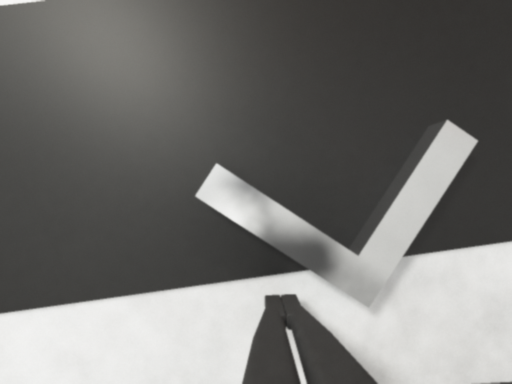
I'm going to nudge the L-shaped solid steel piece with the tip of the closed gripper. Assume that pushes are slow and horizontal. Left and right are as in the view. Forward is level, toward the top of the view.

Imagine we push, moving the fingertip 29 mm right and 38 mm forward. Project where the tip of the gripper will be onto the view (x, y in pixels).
(325, 242)

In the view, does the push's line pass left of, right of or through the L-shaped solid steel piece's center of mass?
Through it

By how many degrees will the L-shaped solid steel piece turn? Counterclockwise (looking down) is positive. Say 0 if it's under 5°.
0

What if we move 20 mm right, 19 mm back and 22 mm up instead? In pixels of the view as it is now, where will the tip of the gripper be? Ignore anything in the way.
(320, 351)
